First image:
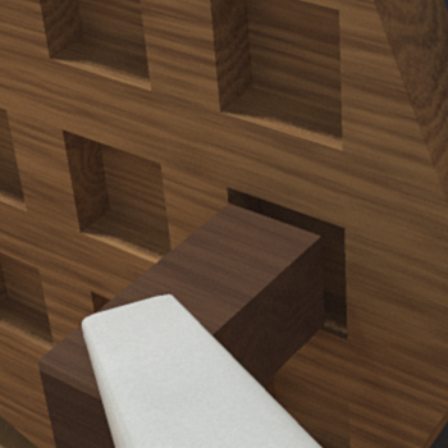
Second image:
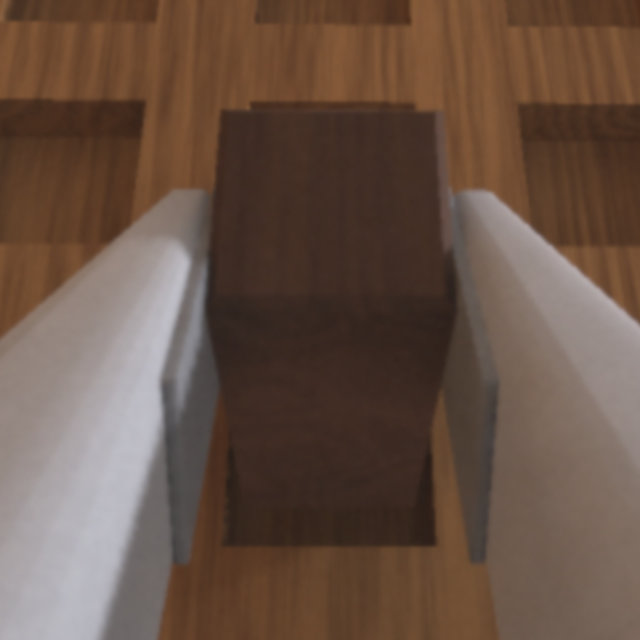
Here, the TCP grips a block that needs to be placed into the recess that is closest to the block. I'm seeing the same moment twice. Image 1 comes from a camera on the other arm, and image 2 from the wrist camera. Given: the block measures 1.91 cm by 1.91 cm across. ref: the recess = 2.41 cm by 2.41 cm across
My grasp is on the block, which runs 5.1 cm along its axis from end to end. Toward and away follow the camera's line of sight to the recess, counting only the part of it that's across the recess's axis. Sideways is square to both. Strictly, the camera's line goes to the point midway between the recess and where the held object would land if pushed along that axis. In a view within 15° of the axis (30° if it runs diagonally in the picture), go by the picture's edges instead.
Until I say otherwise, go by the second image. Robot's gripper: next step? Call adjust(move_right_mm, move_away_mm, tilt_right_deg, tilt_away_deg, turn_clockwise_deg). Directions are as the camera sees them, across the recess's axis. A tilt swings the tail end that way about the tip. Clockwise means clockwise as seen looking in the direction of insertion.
adjust(0.0, -1.5, 0, 0, 0)
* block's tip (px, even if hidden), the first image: (279, 261)
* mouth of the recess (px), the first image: (287, 263)
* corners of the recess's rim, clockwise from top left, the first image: (226, 186), (344, 227), (347, 340), (236, 295)
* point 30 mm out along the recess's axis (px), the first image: (181, 360)
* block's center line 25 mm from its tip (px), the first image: (192, 340)
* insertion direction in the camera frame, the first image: [0.62, -0.53, 0.58]
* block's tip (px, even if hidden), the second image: (330, 429)
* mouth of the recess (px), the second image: (330, 442)
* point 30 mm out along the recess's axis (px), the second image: (330, 330)
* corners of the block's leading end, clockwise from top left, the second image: (260, 362), (400, 362), (405, 502), (254, 502)
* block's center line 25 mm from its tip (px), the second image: (330, 338)
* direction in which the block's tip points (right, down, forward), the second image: [-0.02, 0.56, 0.83]
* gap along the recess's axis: 0.2 mm
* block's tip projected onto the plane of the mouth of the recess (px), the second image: (330, 430)
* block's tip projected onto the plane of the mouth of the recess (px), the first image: (280, 261)
